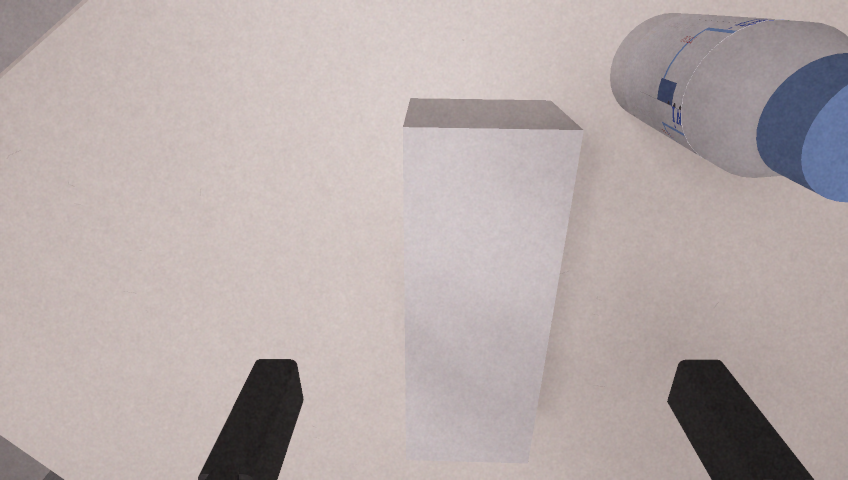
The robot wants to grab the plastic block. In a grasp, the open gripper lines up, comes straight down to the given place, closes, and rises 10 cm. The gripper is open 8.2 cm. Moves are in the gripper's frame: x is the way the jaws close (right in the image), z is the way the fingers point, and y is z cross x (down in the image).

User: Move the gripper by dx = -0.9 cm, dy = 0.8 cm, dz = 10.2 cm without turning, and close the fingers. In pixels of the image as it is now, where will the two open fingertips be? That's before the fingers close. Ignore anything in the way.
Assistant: [345, 221] and [538, 219]

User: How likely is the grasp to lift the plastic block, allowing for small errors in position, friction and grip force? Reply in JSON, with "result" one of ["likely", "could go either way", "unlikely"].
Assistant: {"result": "could go either way"}
